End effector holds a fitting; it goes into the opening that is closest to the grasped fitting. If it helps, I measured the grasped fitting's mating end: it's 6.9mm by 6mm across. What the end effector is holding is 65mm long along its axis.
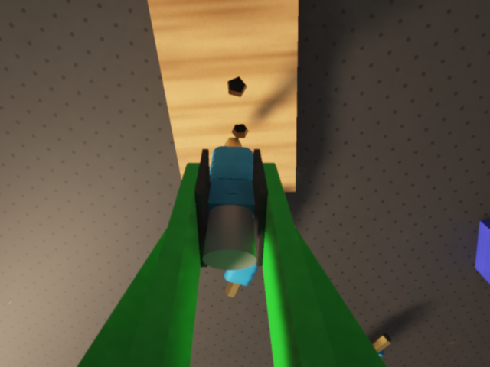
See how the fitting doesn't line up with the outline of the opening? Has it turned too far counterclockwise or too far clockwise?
clockwise
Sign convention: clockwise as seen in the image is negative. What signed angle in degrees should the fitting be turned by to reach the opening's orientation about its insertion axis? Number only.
7.0
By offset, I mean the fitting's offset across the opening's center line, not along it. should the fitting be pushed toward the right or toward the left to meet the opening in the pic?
toward the right
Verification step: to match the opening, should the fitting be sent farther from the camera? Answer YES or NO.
NO
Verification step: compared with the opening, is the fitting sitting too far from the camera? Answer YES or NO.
YES
